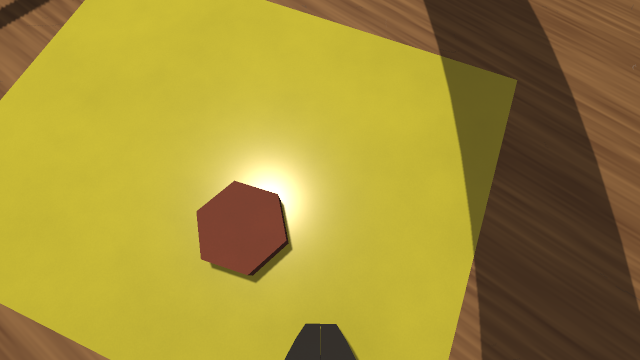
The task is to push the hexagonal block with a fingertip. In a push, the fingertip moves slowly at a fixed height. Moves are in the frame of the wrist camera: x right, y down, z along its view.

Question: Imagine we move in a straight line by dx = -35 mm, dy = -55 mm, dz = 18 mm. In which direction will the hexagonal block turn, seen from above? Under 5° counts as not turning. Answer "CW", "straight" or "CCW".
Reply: CCW

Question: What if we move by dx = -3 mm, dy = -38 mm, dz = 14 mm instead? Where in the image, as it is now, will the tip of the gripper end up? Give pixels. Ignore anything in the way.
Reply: (315, 249)

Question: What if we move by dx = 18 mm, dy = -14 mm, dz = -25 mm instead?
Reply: (365, 330)
